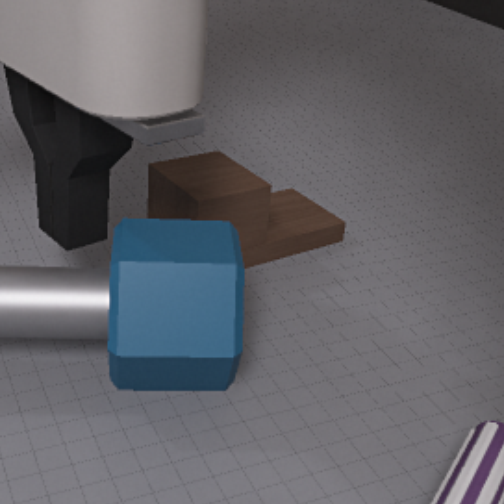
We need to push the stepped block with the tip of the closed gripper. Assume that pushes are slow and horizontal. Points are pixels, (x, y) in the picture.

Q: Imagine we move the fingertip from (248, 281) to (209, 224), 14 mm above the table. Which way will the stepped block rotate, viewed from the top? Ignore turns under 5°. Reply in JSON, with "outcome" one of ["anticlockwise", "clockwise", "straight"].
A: {"outcome": "clockwise"}
